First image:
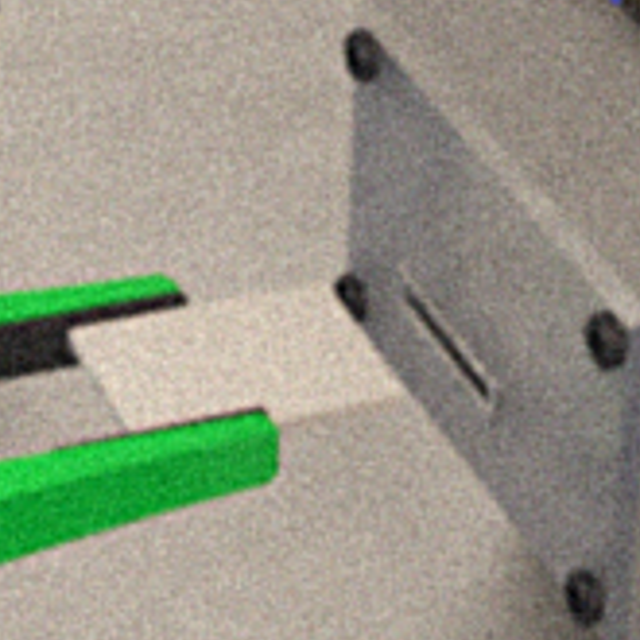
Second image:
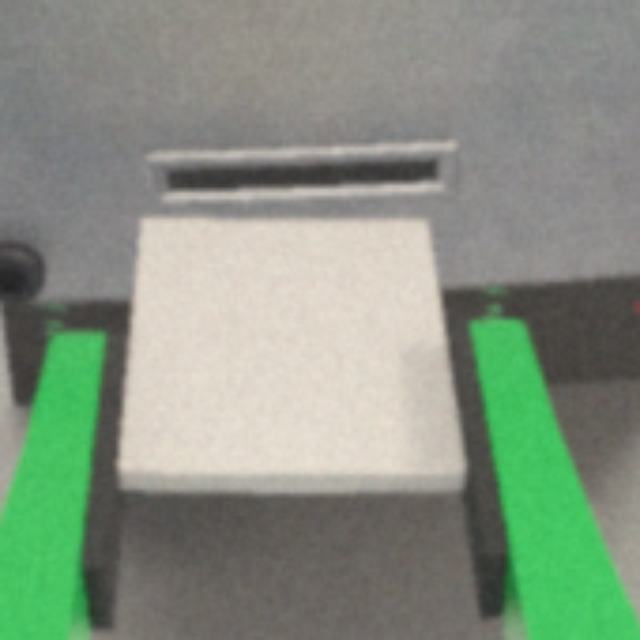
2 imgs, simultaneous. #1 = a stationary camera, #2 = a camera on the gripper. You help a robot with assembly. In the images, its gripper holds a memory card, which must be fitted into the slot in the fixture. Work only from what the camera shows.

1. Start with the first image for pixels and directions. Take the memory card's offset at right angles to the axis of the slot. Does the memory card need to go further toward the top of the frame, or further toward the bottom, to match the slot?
Further toward the bottom

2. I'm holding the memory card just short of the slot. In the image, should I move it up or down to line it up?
down
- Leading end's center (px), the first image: (364, 343)
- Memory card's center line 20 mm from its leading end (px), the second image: (289, 377)

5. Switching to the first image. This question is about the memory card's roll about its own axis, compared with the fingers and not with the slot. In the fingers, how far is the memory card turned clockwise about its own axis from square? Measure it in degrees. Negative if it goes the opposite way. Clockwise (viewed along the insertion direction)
3
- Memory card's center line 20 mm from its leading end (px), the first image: (203, 376)
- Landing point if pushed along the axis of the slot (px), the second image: (281, 170)
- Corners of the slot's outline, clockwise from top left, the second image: (165, 172), (439, 161), (439, 185), (167, 196)
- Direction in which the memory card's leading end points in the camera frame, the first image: [0.88, -0.18, 0.43]

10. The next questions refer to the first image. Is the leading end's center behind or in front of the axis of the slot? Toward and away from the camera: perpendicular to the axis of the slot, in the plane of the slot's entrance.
Behind
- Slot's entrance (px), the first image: (443, 345)
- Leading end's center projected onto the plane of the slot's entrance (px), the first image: (437, 328)
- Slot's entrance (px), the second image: (303, 180)
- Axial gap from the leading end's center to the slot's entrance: 9 mm
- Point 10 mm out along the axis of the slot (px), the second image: (307, 243)
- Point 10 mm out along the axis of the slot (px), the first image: (365, 361)

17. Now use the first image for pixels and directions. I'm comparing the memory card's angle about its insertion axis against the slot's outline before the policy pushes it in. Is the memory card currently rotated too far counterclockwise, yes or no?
No.

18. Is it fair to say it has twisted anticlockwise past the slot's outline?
No
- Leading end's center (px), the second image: (284, 228)

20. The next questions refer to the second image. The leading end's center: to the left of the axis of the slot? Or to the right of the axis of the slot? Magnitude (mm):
Left, 2 mm

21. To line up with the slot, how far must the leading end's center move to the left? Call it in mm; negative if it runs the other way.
-2
